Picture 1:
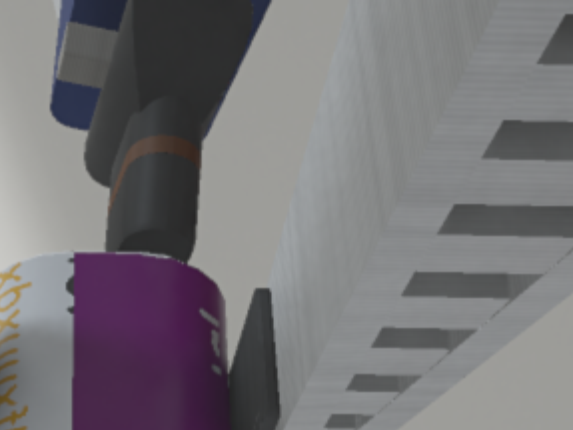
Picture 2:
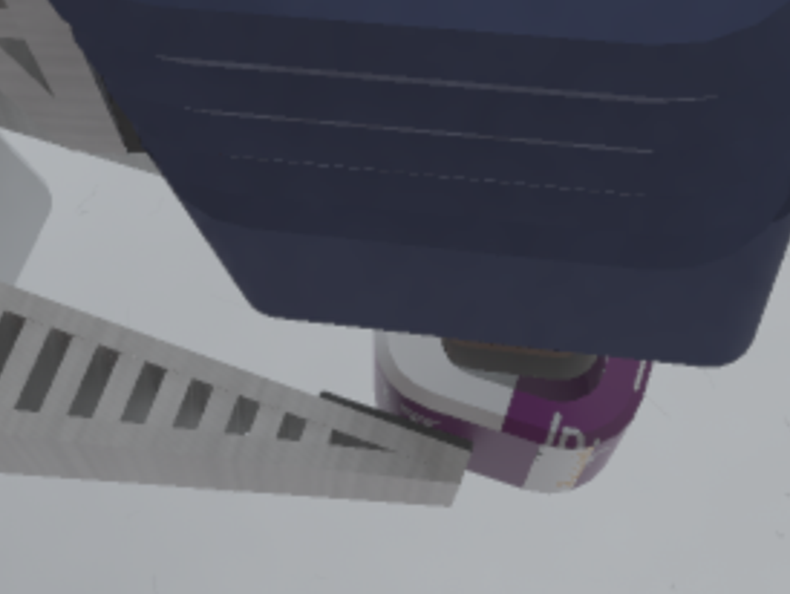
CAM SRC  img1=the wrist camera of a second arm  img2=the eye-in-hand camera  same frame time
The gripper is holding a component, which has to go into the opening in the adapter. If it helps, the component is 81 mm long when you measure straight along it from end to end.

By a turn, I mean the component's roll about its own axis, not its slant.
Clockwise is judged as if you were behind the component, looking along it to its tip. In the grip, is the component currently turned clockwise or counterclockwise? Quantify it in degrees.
clockwise, 6°

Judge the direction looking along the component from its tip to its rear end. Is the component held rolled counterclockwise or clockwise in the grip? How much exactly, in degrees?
counterclockwise, 6°
